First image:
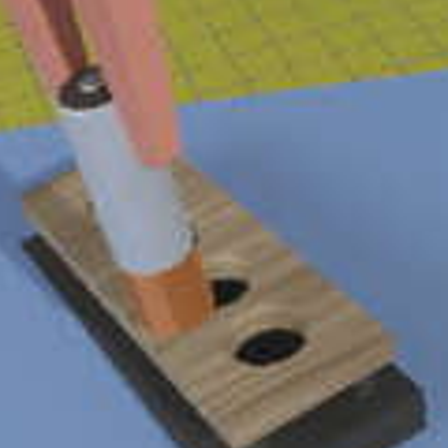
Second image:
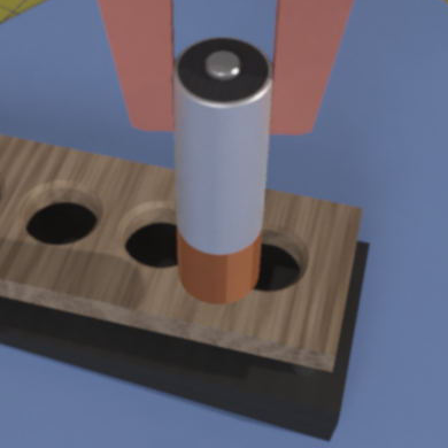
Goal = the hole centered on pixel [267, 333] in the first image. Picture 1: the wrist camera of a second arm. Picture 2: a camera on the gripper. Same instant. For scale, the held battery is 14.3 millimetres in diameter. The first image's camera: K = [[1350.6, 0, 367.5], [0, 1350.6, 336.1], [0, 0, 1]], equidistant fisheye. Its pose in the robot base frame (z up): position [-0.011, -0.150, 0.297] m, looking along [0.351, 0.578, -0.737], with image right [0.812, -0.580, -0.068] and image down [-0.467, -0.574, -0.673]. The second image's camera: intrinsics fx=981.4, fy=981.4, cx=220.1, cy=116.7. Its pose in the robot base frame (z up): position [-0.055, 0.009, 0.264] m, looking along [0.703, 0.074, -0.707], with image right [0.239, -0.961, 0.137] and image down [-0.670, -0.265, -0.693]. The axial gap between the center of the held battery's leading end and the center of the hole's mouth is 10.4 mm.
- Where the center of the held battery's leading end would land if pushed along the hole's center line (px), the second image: (216, 305)

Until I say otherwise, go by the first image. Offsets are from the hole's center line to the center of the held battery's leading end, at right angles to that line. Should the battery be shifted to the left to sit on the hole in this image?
No

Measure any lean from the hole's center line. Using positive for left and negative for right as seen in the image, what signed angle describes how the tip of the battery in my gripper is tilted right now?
-3°

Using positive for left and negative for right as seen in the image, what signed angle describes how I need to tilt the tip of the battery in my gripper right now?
3°
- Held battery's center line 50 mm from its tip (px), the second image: (223, 68)
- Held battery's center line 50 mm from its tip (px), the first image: (95, 85)

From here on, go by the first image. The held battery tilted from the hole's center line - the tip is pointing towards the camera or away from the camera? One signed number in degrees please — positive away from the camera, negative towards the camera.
+1
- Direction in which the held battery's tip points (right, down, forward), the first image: [0.18, 0.71, 0.68]
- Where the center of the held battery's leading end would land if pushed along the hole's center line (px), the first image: (189, 351)
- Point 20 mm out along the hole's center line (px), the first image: (246, 251)
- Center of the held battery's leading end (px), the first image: (176, 310)
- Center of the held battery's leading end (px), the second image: (218, 271)
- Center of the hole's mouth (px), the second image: (264, 255)
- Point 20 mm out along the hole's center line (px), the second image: (271, 186)

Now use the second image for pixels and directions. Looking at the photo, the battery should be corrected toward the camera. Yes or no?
No

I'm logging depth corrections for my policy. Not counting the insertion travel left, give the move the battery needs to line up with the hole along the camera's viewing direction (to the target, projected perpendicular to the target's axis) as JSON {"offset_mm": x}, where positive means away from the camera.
{"offset_mm": 12.5}
